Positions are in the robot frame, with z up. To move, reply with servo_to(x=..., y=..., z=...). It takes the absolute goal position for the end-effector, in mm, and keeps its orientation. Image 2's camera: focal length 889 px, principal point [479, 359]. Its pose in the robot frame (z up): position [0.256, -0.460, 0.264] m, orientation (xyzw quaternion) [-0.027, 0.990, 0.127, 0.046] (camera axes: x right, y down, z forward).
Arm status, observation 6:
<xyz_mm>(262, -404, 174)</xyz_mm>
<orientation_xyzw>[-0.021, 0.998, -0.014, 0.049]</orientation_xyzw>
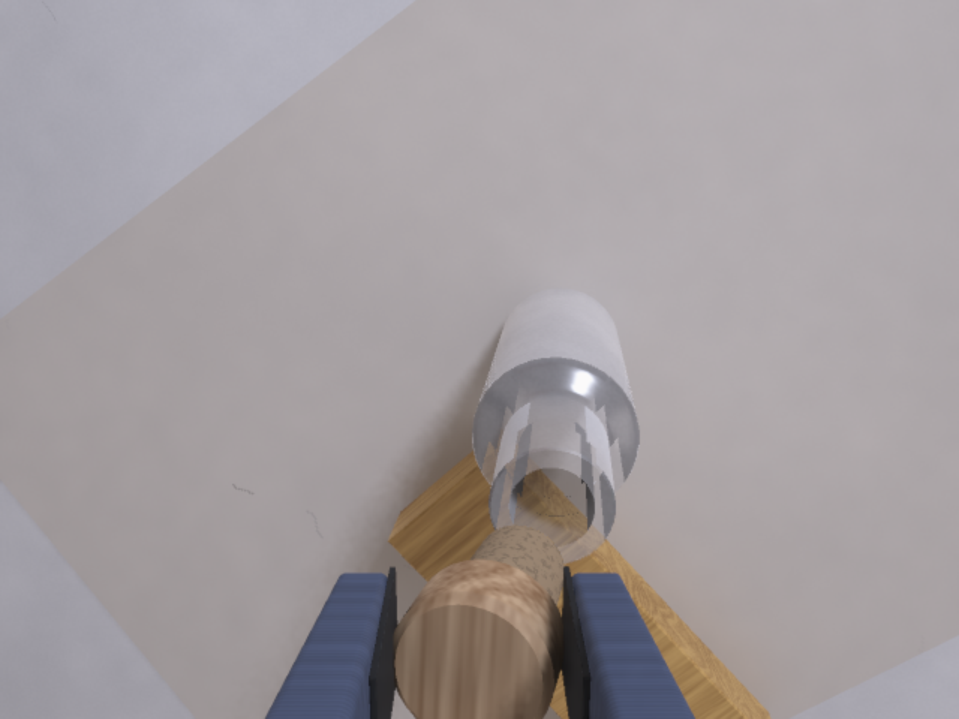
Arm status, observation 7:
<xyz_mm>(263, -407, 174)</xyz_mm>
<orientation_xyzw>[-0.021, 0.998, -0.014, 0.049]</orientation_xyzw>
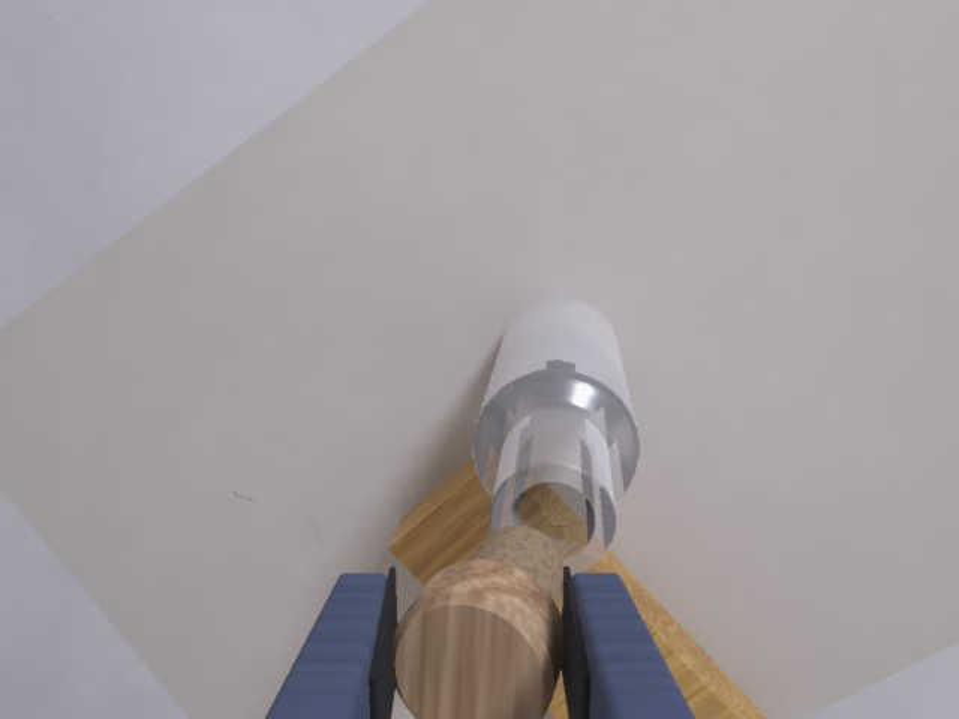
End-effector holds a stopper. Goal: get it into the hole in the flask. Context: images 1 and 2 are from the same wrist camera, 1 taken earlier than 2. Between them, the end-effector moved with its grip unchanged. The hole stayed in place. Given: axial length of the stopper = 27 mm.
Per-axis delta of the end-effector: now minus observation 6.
(1, -3, 0)

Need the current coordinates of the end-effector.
(263, -407, 174)

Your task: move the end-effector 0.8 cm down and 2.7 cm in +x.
servo_to(x=290, y=-407, z=166)
